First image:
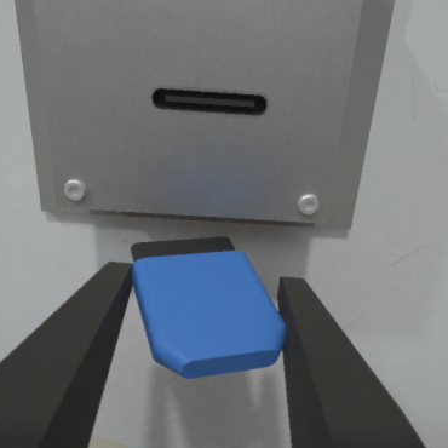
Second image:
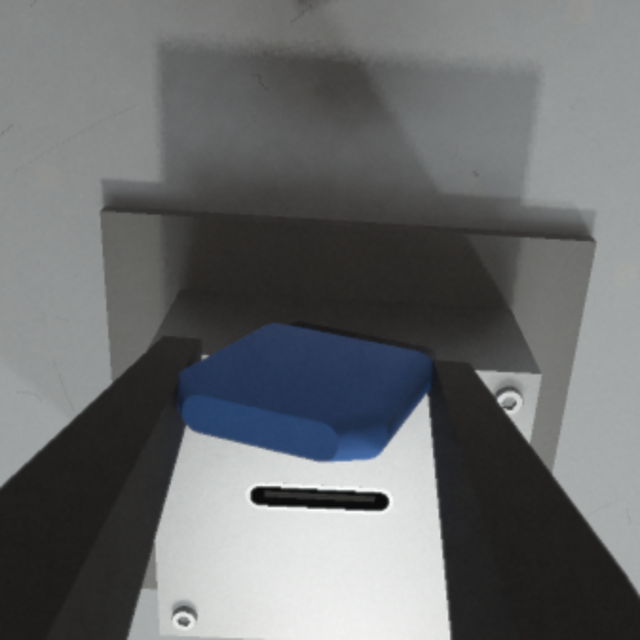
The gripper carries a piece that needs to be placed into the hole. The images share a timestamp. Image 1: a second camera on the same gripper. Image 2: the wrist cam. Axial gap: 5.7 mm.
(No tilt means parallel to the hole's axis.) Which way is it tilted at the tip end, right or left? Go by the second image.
right
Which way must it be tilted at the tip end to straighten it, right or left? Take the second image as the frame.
left
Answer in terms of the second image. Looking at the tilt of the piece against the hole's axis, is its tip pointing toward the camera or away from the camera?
away
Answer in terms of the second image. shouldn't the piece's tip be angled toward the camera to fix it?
yes
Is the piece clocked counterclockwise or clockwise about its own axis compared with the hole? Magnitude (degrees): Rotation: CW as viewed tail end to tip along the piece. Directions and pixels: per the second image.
clockwise, 2°
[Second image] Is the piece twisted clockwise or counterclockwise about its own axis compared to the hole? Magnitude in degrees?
clockwise, 2°
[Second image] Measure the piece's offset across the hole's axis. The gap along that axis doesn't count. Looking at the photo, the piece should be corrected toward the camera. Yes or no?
No
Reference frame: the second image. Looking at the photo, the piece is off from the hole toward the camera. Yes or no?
Yes
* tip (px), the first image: (181, 245)
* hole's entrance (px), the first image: (209, 102)
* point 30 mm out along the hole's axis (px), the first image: (204, 135)
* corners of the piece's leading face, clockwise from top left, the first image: (131, 242), (229, 235), (228, 248), (131, 255)
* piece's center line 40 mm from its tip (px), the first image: (226, 351)
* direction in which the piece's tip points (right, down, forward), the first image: [-0.30, -0.61, 0.73]
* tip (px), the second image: (361, 345)
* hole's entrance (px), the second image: (319, 498)
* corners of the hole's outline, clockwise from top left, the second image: (250, 485), (389, 491), (387, 512), (250, 505)
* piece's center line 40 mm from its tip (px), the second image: (270, 418)
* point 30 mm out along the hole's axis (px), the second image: (313, 601)
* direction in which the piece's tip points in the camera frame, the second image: [0.29, -0.28, 0.92]
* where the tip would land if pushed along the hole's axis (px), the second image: (360, 332)
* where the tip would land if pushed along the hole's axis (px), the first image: (183, 236)
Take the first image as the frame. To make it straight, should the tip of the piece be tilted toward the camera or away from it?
The tip should be tilted 5° away from the camera.
